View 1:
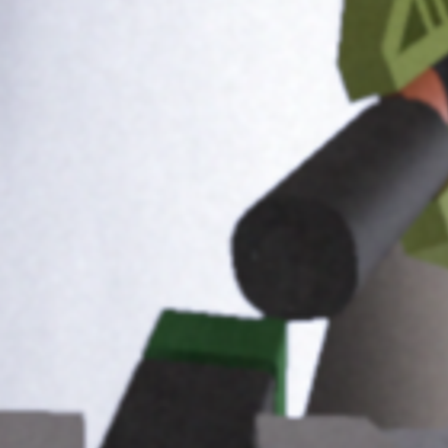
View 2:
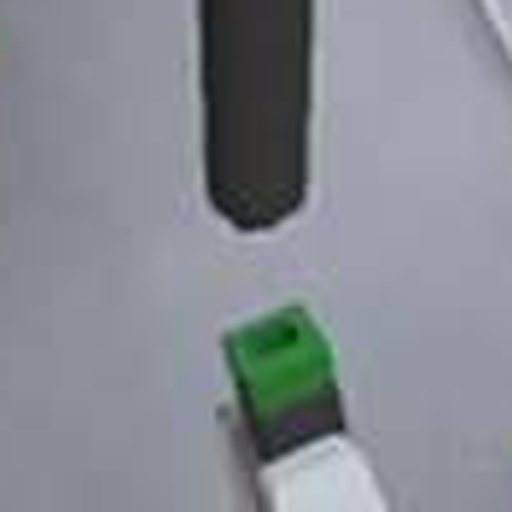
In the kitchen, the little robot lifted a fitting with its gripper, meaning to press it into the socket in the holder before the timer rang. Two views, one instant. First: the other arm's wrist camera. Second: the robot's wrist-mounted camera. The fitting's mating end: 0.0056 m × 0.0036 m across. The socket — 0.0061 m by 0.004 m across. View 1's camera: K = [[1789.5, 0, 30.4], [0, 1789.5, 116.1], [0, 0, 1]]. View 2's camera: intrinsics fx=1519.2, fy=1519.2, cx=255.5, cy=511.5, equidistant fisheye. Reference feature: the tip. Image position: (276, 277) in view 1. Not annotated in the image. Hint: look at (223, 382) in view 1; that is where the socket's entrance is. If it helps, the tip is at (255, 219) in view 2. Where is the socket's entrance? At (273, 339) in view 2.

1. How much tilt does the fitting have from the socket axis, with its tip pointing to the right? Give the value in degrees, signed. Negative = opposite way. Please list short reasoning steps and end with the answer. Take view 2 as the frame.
Tip at (255, 219)
20 mm back along its center line: (255, 84)
If it were straight, that would be at (219, 79)
The difference has a component of 34.1 px to the right
At about 10.1 px/mm, that's 34.1 / 10.1 = 3.4 mm
Its tail end leans asin(3.4 / 20) = 10° that way, so its tip points to the left
=> -10

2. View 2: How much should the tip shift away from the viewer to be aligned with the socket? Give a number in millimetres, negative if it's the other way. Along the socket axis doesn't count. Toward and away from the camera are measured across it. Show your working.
View 2: tip at (255, 219), socket at (273, 339)
View 1: tip at (276, 277), socket at (223, 382)
Let g be the gap along the axis, d the offset away from view 2's camera, and s the offset to the right in view 2
s ≈ 1.6 mm
In view 2 it looks 13.1 mm out along the axis: 0.67 g + 0.74 d = 13.1
In view 1 it looks 9.2 mm out along the axis: 0.5 g - 0.42 d - 0.75 s = 9.2
Solving: g = 20.3 mm, d = -0.6 mm
=> 0.6

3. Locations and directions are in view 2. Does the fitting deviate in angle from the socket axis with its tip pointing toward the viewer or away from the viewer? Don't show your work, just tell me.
Away

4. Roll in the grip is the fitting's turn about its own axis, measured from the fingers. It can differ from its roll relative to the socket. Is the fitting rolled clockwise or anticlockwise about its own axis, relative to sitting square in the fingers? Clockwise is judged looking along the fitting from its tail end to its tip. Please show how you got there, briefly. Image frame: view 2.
Across its tip, its midline runs from (230, 224) to (280, 215)
Square in the fingers, that would run from (230, 219) to (281, 219)
So it's rolled about 14° anticlockwise
=> Anticlockwise

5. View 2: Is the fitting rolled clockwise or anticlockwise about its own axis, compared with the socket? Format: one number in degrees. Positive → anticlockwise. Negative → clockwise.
-11

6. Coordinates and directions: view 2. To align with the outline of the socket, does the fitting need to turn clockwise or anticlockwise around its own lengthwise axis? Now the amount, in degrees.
11° anticlockwise
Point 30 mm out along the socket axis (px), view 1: (282, 211)
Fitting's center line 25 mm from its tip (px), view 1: (348, 202)
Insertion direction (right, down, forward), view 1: [-0.26, 0.34, -0.90]
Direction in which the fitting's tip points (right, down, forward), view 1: [-0.39, 0.19, -0.90]
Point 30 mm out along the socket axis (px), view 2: (223, 153)
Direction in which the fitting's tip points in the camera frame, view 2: [0.00, 0.52, 0.85]
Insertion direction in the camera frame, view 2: [0.18, 0.56, 0.81]
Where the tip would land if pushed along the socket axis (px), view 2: (287, 339)
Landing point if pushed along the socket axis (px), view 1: (235, 401)

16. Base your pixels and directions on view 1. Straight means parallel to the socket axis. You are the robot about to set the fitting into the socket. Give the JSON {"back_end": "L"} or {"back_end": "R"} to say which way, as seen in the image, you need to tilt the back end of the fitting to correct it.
{"back_end": "L"}

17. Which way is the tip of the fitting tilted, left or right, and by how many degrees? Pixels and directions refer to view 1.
Left, 9 degrees

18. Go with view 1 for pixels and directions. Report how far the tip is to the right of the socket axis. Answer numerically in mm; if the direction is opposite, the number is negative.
1.2
